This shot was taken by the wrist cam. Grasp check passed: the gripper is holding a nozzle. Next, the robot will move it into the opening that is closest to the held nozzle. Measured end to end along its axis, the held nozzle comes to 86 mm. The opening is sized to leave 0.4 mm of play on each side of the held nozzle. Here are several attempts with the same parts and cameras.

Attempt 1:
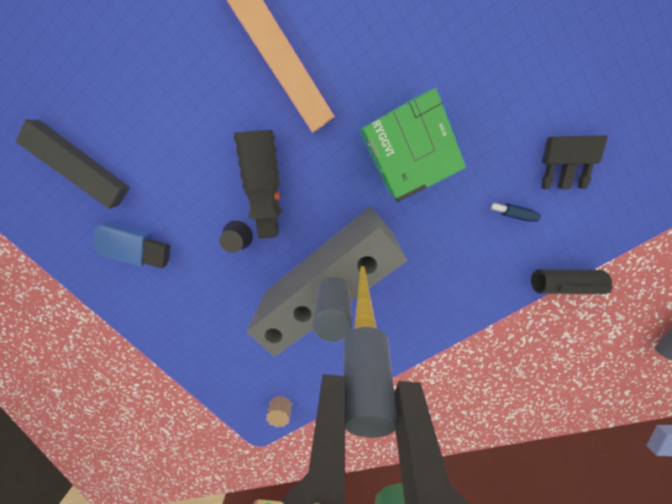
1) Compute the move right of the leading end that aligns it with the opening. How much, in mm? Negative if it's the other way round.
3
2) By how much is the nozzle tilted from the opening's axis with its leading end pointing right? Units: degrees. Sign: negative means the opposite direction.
4.7

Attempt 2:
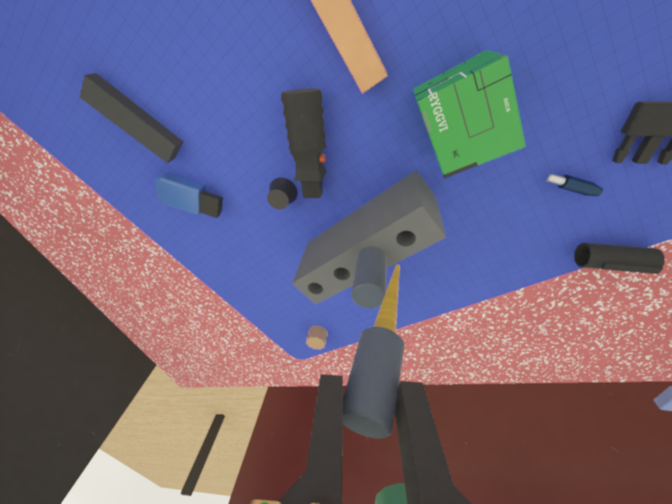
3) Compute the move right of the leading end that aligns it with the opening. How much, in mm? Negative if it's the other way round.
5
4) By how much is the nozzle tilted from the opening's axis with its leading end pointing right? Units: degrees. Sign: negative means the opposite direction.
8.9

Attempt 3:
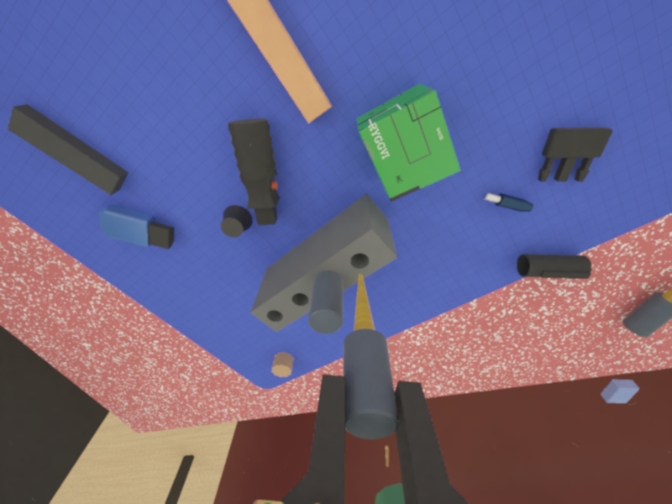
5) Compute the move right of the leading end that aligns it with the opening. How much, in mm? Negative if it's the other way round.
0
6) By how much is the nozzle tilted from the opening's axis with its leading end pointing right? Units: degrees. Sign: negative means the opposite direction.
0.0

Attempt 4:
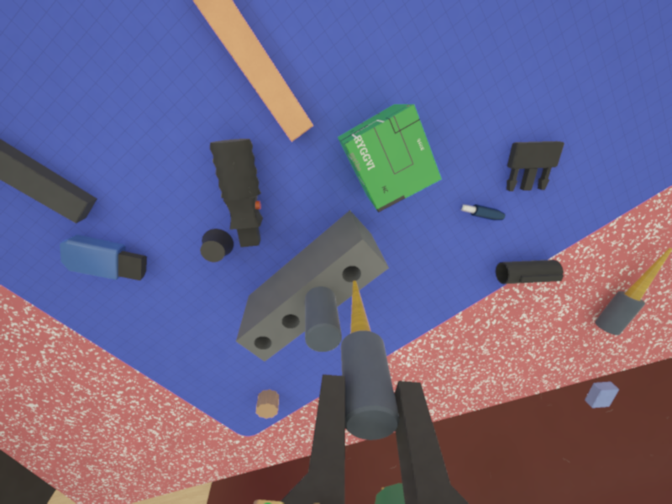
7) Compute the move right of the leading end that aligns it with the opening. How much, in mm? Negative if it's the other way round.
0
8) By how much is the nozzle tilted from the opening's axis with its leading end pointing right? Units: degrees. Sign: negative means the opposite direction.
5.3

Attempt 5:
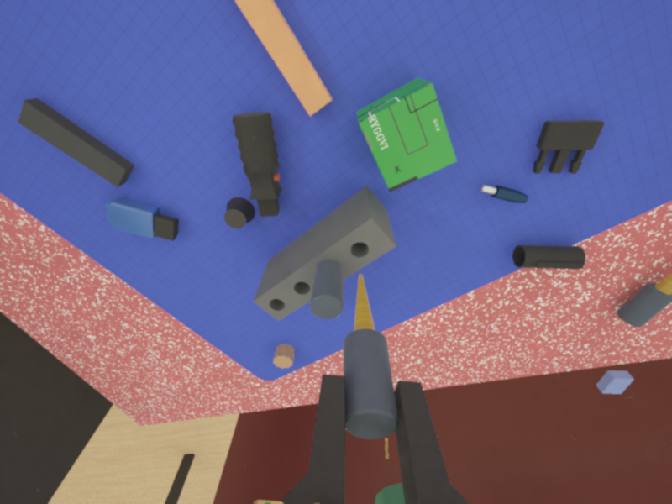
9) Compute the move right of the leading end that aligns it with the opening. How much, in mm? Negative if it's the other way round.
0
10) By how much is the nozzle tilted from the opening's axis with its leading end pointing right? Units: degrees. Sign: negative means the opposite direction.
0.0
